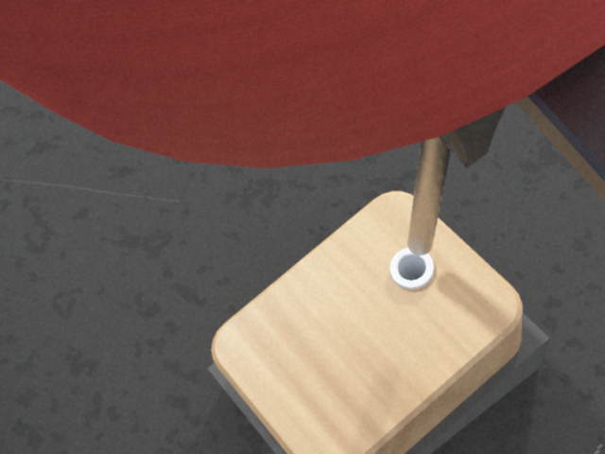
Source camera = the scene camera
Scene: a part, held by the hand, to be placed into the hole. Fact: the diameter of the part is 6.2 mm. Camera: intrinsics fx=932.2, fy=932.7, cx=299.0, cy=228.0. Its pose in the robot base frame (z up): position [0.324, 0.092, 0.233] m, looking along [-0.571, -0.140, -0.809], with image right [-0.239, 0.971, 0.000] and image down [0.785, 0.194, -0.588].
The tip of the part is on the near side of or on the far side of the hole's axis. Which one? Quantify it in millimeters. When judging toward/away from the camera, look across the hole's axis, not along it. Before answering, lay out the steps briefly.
Leading end at x=420, y=244, hole at x=411, y=267
Gap along the axis ≈ 8.7 mm
Pushed straight in, it lands at x=422, y=258
Its miss has a component of 5.7 px to the far side
Scale that way ≈ 3.59 px/mm
Offset = 5.7 / 3.59 = 1.6 mm
=> 1.6 mm to the far side
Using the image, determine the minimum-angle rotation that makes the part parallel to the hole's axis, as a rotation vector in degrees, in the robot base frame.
[9, 1, -2]
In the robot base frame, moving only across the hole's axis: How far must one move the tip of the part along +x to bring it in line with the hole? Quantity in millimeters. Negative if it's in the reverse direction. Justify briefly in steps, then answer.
Move right ≈ -3.2 mm, along [-0.33, 0.92, 0.21]
Move to the far side ≈ -1.6 mm, along [-0.92, -0.36, 0.13]
x: -3.2 × -0.33 + -1.6 × -0.92 = 2.5 mm
=> 2.5
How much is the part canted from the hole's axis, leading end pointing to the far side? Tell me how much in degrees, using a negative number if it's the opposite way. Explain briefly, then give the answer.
Leading end at x=420, y=244
30 mm back along its center line: x=429, y=186
If it were straight, that would be at x=408, y=184
The difference has a component of 5.4 px to the near side
At about 4.01 px/mm, that's 5.4 / 4.01 = 1.3 mm
Its tail end leans asin(1.3 / 30) = 2° that way, so its leading end points to the far side
=> 2
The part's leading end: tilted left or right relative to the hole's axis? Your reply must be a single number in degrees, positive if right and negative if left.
-8
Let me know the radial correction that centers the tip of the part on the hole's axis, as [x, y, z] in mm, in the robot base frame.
[2.5, -2.4, -0.9]
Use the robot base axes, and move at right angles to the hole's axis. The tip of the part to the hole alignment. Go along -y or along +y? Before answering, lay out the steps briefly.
Move right ≈ -3.2 mm, along [-0.33, 0.92, 0.21]
Move to the far side ≈ -1.6 mm, along [-0.92, -0.36, 0.13]
y: -3.2 × 0.92 + -1.6 × -0.36 = -2.4 mm
=> -y
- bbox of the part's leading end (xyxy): [407, 232, 432, 255]
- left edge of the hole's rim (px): x=397, y=269
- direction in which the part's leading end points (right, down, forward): [0.05, 0.43, 0.90]
